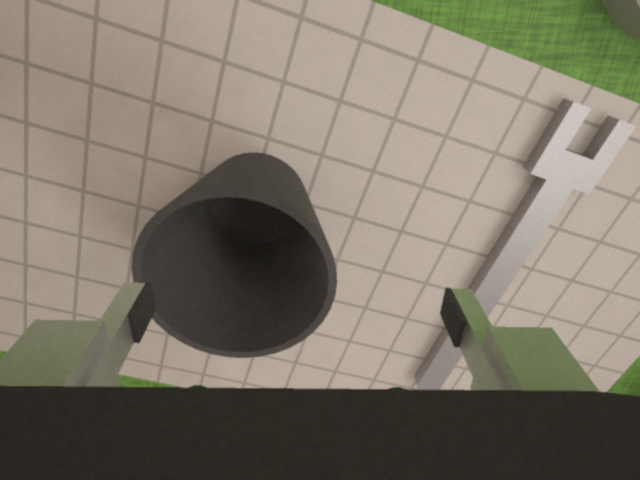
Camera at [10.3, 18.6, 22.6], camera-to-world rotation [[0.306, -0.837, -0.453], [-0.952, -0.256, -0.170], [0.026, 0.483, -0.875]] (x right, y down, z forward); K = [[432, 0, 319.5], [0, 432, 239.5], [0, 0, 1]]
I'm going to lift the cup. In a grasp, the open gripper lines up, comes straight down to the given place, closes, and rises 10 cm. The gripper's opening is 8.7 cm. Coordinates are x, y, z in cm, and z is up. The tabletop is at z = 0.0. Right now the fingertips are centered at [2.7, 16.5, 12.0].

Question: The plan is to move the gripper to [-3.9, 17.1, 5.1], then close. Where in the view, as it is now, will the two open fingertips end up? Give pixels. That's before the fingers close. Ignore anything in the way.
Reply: [165, 312] and [337, 315]

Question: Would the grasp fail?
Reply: Yes.
